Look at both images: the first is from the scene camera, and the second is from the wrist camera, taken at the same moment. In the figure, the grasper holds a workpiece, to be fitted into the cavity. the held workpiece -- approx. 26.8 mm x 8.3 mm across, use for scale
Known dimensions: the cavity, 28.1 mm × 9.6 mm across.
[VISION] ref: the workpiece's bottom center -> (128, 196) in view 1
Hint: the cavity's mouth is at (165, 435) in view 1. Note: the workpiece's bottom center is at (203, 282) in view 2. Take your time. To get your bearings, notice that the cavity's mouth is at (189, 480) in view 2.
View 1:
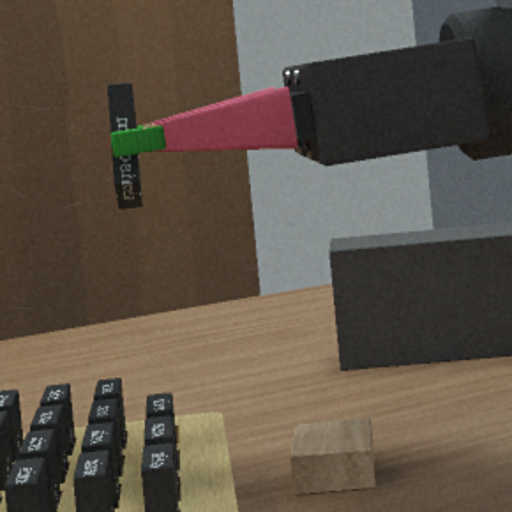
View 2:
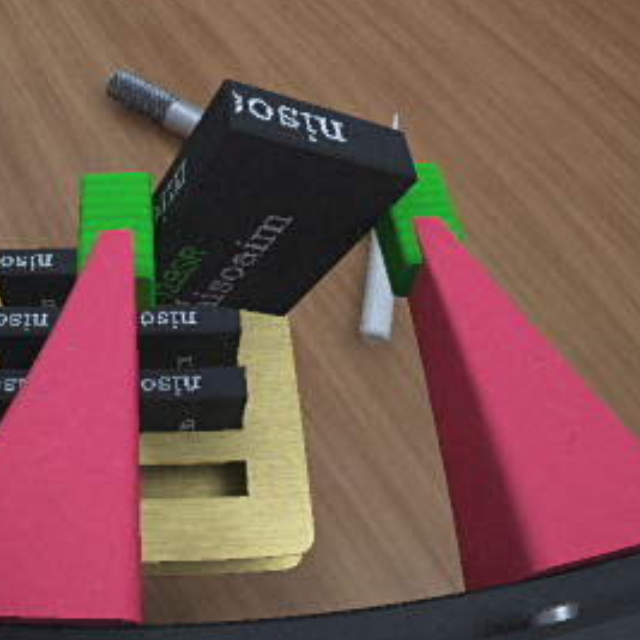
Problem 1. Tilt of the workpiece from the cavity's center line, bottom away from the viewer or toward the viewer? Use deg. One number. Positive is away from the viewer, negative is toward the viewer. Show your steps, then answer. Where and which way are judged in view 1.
If it were straight, the workpiece would be seen about 86° from end-on
It's seen about 109° from end-on
Its upper end leans 109 - 86 = 23° away from the viewer, so its bottom points toward the viewer
=> -23
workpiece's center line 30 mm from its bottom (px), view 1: (122, 115)
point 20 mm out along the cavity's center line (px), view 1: (159, 377)
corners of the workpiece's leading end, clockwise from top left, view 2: (124, 247), (273, 276), (278, 315), (124, 288)
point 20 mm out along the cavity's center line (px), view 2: (192, 452)
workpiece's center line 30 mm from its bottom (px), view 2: (301, 161)
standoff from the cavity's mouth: 82.4 mm
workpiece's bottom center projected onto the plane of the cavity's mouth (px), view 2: (188, 463)
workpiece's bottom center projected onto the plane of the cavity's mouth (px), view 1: (151, 437)
